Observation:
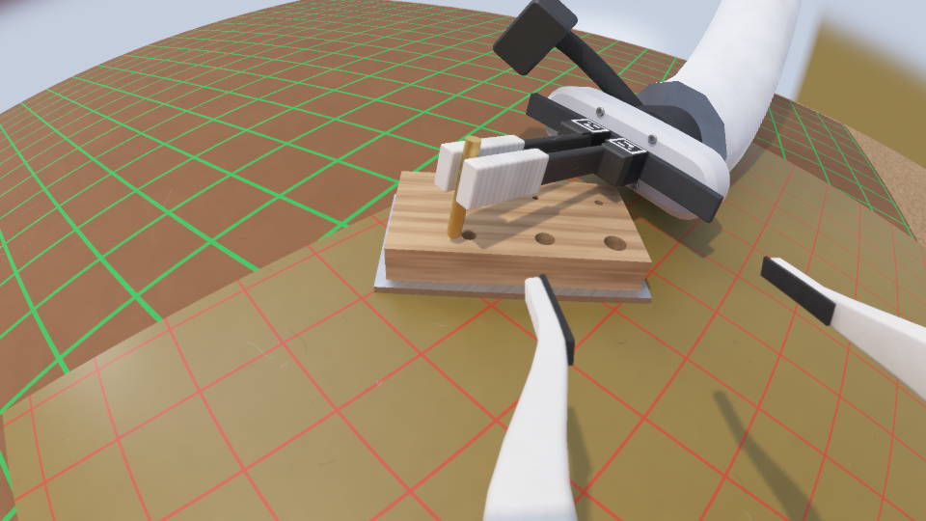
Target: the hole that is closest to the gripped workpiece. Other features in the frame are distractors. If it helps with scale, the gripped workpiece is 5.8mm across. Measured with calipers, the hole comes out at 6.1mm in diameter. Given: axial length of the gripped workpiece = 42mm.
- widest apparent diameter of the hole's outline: 15 px
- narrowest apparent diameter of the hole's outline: 9 px
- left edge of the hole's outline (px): (461, 234)
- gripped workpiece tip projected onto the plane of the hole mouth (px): (452, 241)
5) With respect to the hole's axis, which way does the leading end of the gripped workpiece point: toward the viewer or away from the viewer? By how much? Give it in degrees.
toward, 4 degrees
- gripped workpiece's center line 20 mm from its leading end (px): (462, 193)
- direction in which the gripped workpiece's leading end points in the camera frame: [-0.18, 0.79, 0.59]
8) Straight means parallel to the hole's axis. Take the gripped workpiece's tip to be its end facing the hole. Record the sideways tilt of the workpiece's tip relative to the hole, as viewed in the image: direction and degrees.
Left, 7°
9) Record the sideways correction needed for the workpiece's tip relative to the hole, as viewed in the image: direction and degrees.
Right, 7°
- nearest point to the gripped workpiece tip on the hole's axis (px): (469, 230)
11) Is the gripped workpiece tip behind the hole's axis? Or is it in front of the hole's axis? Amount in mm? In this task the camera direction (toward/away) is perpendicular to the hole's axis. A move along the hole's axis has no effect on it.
in front, 5.0 mm
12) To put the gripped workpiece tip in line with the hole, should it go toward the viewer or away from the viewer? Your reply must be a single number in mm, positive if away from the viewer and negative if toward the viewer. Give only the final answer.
5.0
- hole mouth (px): (469, 234)
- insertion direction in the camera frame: [-0.06, 0.76, 0.65]
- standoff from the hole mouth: 1.9 mm
